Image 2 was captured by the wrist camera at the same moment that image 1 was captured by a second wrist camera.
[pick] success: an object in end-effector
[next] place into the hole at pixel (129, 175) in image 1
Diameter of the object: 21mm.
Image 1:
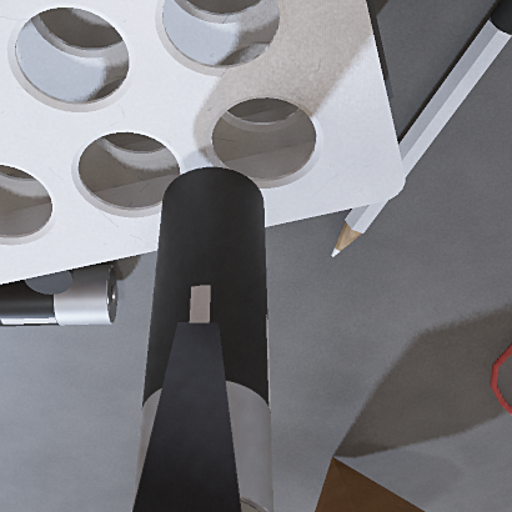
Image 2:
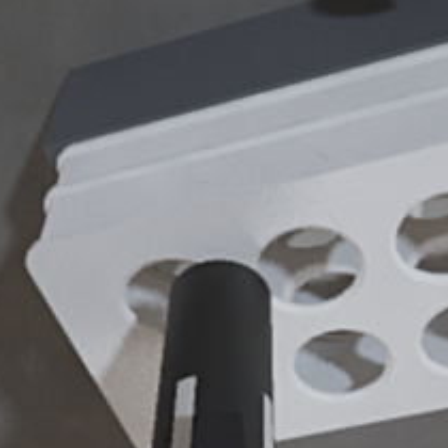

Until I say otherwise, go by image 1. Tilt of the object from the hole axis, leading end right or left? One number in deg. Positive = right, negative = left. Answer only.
0
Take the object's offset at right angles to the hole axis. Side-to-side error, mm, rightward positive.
18.1 mm
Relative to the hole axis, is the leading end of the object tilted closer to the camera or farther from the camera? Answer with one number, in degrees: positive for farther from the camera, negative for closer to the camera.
-1
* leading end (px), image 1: x=213, y=204
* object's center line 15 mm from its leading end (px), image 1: x=211, y=257
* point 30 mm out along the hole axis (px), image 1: x=113, y=278
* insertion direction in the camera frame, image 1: [0.00, -0.66, 0.75]
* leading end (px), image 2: x=220, y=298
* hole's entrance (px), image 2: x=308, y=271
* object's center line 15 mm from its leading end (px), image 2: x=218, y=349
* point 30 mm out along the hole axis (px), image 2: x=314, y=374
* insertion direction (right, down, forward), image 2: [0.00, -0.65, 0.76]
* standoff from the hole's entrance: 9.0 mm
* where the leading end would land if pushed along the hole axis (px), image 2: x=221, y=270
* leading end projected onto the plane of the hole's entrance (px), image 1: x=214, y=176
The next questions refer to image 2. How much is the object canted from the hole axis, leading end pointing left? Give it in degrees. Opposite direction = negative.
0
